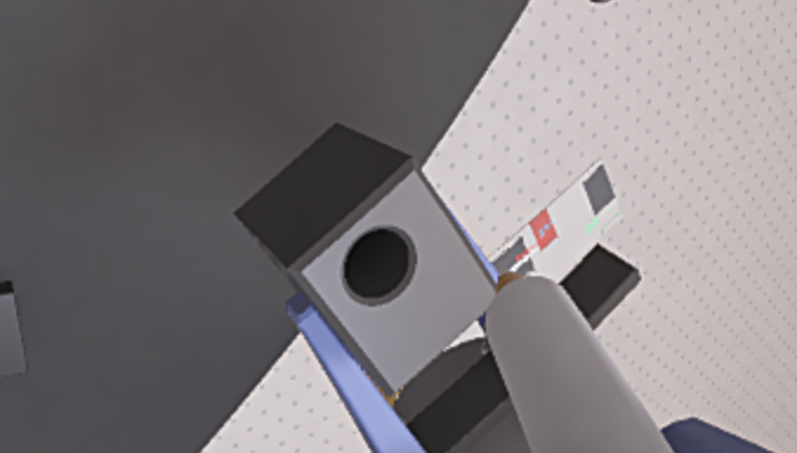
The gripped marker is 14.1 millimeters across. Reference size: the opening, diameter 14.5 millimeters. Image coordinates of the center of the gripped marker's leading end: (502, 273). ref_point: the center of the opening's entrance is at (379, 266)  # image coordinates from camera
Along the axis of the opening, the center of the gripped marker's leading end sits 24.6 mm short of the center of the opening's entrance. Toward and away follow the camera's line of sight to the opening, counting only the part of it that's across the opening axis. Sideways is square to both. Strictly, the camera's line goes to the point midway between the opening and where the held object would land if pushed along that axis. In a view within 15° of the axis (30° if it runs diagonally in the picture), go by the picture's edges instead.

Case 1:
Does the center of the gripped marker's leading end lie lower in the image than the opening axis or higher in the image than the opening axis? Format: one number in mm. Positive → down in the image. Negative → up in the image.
-11.8
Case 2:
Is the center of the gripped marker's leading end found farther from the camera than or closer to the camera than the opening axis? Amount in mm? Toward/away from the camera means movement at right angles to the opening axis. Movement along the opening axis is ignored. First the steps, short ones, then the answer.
Leading end at (502, 273), opening at (379, 266)
Gap along the axis ≈ 24.6 mm
Pushed straight in, it lands at (439, 234)
Its miss has a component of 32.7 px farther from the camera
Scale that way ≈ 4.16 px/mm
Offset = 32.7 / 4.16 = 7.9 mm
Answer: 7.9 mm farther
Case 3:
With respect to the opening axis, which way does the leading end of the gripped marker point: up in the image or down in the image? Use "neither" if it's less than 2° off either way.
up
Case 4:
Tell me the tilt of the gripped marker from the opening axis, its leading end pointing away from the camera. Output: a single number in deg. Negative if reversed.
18
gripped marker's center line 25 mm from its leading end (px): (532, 326)
